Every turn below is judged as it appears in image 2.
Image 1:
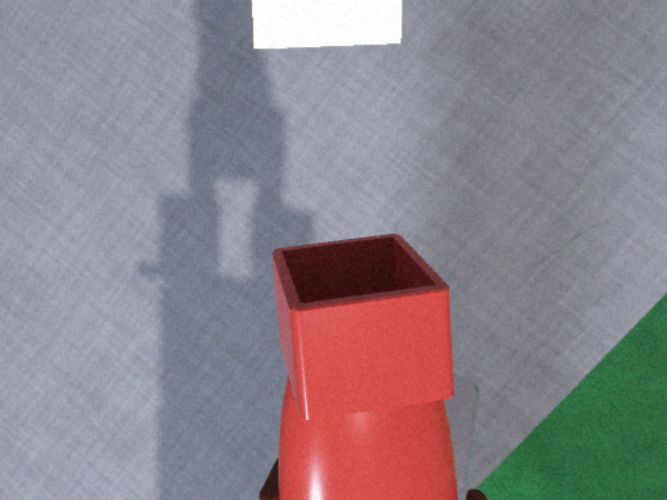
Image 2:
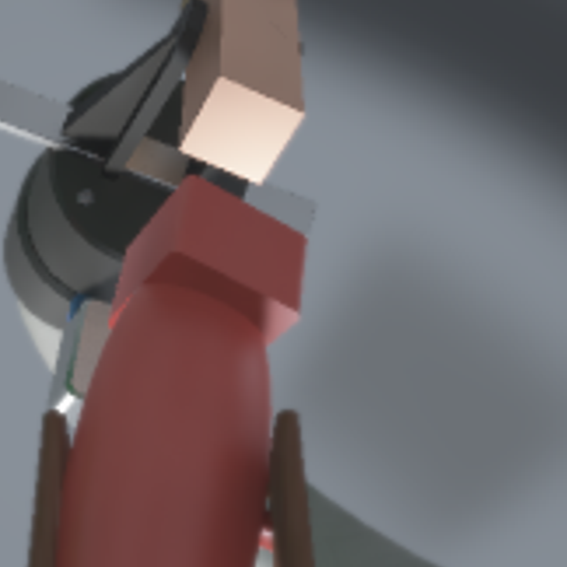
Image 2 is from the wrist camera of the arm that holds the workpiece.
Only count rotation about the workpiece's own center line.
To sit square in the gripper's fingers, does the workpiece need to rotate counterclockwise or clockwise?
counterclockwise

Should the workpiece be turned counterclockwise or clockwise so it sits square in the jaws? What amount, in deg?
counterclockwise, 29 deg
